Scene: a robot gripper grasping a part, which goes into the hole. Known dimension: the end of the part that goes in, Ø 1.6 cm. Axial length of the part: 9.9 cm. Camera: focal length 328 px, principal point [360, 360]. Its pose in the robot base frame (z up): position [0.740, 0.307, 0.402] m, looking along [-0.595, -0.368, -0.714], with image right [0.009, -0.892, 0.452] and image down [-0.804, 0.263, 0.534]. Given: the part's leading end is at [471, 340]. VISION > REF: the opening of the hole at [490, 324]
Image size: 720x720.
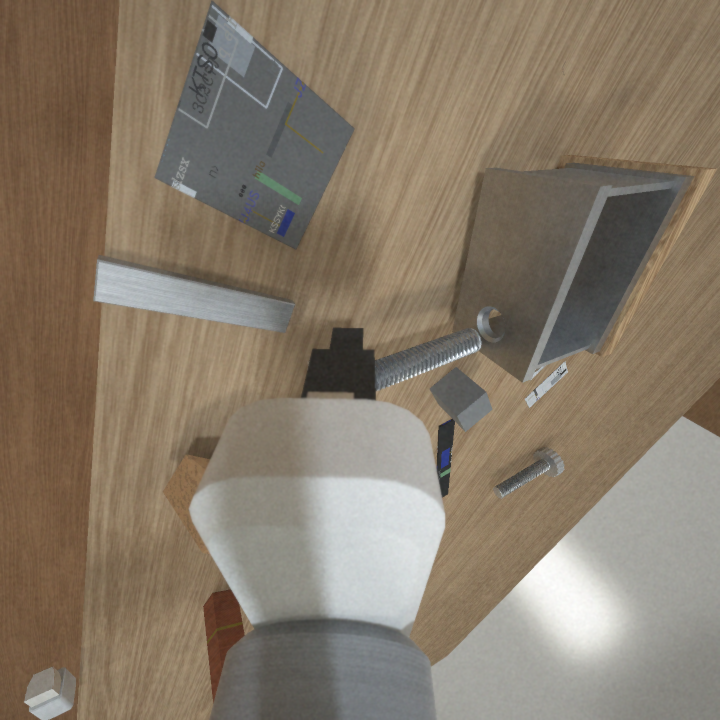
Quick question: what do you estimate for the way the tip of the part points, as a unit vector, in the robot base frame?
[0.00, -1.00, -0.06]

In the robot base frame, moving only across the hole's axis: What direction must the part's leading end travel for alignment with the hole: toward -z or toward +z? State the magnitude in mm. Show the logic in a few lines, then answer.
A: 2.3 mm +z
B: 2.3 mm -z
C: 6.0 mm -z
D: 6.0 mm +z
Move toward the bottom of the picture ≈ -5.4 mm, along [-0.75, 0.00, 0.66]
Move away from the viewer ≈ -12.8 mm, along [-0.66, 0.00, -0.75]
z: -5.4 × 0.66 + -12.8 × -0.75 = 6.0 mm
Answer: D

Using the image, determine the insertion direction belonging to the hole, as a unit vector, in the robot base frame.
[0.00, -1.00, 0.00]

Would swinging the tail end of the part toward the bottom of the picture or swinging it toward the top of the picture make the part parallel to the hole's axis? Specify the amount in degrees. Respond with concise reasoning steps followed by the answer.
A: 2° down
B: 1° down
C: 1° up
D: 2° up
Tip at [471, 340]
50 mm back along its center line: [404, 364]
If it were straight, that would be at [401, 362]
The difference has a component of 3.5 px toward the bottom of the picture
At about 1.84 px/mm, that's 3.5 / 1.84 = 1.9 mm
Its tail end leans asin(1.9 / 50) = 2° that way, so its tip points toward the top of the picture
Answer: D

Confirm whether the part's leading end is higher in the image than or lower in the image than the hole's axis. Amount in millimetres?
5.4 mm lower

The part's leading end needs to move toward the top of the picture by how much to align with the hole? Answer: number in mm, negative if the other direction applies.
+5.4

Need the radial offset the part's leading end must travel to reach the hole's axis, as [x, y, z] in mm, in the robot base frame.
[12.6, 0.0, 6.0]

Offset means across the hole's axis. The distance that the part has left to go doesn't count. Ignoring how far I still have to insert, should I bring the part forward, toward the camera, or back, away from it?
I should bring it forward.

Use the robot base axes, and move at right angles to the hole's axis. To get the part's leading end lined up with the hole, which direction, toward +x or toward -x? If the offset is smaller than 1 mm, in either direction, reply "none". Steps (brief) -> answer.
Move toward the bottom of the picture ≈ -5.4 mm, along [-0.75, 0.00, 0.66]
Move away from the viewer ≈ -12.8 mm, along [-0.66, 0.00, -0.75]
x: -5.4 × -0.75 + -12.8 × -0.66 = 12.5 mm
Answer: +x

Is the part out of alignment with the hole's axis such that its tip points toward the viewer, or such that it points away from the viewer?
away
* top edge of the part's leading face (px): [467, 328]
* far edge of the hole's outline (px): [480, 328]
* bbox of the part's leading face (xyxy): [463, 328, 481, 351]

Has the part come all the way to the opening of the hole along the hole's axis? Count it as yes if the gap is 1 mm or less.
no
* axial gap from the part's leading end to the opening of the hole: 5.1 mm
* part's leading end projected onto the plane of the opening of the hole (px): [478, 338]
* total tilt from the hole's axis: 3°
